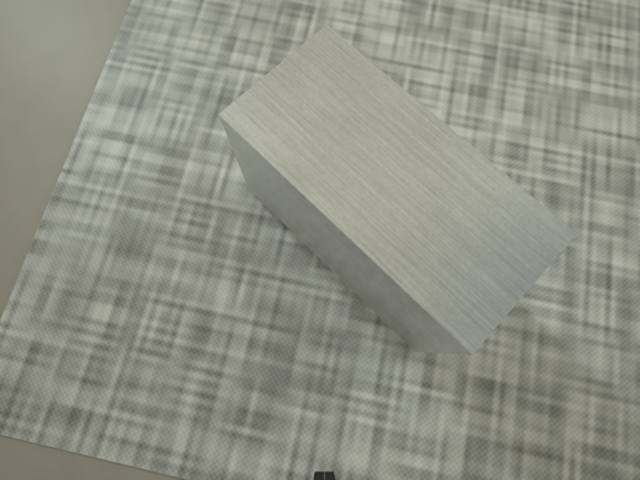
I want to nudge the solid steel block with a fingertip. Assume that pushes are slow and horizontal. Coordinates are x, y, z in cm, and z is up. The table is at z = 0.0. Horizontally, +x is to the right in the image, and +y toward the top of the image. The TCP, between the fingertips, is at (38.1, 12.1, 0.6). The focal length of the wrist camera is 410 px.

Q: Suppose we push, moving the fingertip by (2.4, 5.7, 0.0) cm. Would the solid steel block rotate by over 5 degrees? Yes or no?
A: Yes

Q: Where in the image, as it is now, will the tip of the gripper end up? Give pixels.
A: (400, 274)

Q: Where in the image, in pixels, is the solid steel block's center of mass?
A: (376, 206)

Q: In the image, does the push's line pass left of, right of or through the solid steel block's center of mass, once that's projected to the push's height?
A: Right of it
